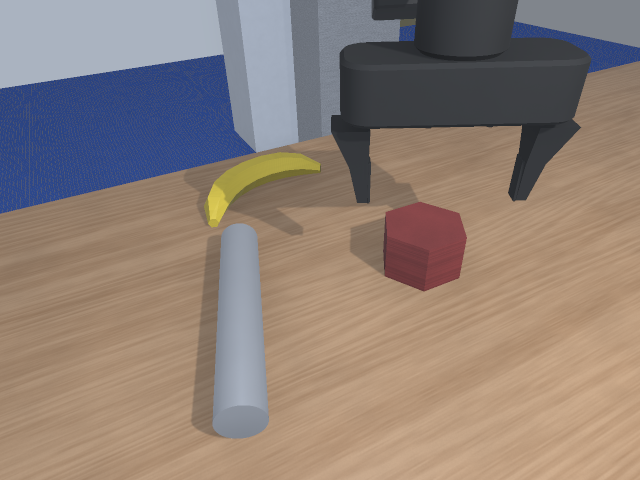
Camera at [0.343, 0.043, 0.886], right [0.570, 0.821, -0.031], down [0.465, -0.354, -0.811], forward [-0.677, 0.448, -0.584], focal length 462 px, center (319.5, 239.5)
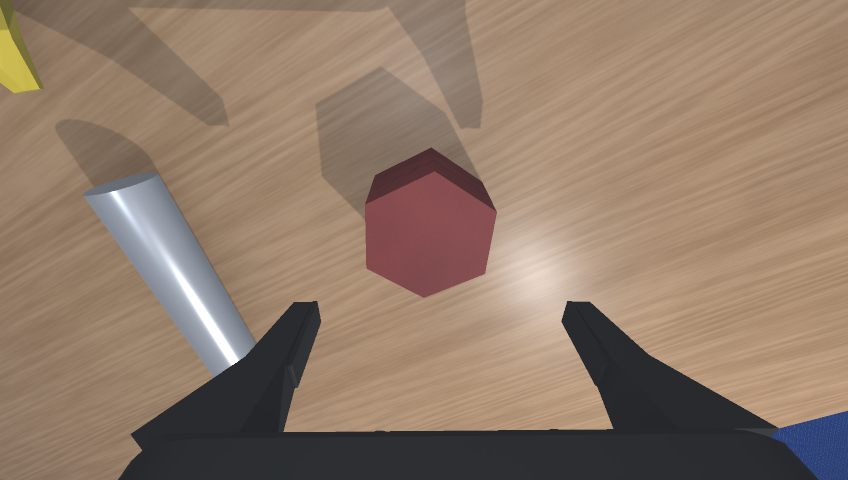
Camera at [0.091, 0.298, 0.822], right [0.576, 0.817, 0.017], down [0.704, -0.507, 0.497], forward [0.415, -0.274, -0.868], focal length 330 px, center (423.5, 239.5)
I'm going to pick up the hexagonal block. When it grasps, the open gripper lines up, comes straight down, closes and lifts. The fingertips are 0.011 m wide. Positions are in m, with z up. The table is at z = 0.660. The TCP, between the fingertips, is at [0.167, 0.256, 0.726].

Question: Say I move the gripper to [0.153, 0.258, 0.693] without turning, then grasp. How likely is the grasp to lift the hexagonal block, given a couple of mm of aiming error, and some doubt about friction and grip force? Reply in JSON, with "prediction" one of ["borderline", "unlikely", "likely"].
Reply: {"prediction": "likely"}
